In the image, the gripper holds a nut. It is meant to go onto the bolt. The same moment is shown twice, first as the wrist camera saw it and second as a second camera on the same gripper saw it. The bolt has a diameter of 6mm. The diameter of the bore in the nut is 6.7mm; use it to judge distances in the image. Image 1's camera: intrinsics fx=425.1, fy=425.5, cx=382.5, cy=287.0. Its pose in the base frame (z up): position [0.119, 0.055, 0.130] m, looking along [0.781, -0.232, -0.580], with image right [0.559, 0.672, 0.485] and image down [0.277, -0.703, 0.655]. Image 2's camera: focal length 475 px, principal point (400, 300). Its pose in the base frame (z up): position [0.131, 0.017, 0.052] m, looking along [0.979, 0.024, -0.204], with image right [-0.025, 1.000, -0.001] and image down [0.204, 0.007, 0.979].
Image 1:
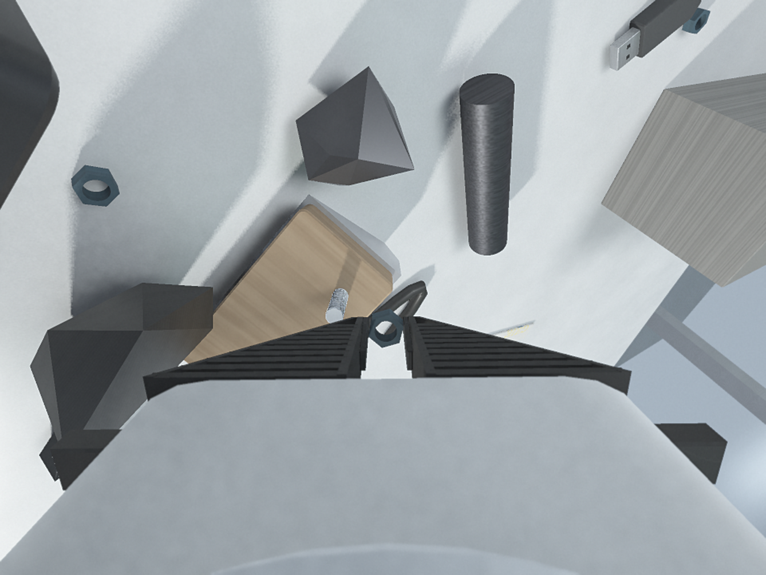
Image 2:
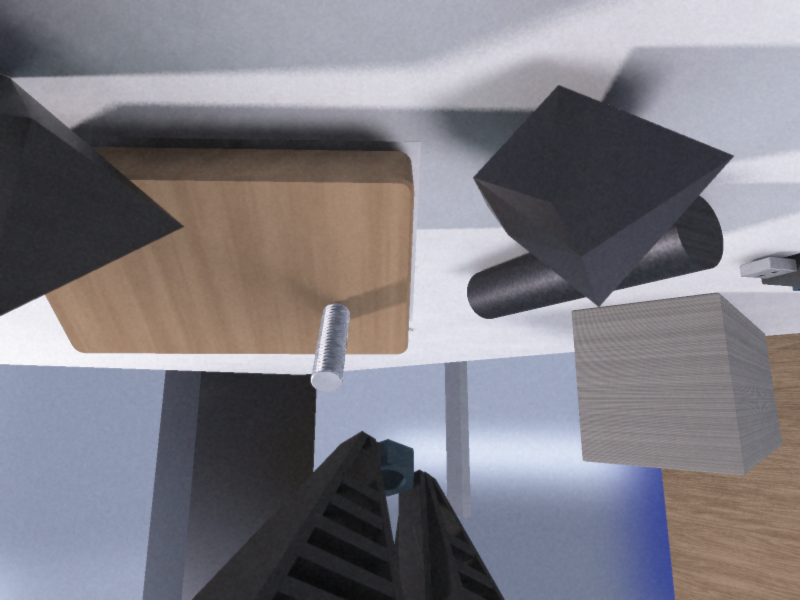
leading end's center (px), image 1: (385, 324)
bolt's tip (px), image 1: (334, 316)
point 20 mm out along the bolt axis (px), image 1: (326, 343)
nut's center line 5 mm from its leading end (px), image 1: (385, 331)
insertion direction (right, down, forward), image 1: [0.00, -0.31, 0.95]
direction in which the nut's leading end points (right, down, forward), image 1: [0.01, -0.33, 0.94]
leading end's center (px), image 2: (387, 455)
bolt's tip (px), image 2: (326, 382)
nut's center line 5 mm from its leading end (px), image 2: (387, 479)
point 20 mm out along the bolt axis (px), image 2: (312, 479)
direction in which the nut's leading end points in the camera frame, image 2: [0.01, -0.61, 0.79]
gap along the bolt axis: 7.5 mm
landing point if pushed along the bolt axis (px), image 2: (387, 423)
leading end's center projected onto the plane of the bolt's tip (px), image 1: (385, 315)
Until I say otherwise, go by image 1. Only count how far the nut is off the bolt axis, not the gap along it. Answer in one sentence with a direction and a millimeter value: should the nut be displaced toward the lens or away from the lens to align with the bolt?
It should be displaced 2.8 mm away from the lens.
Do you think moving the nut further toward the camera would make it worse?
Yes
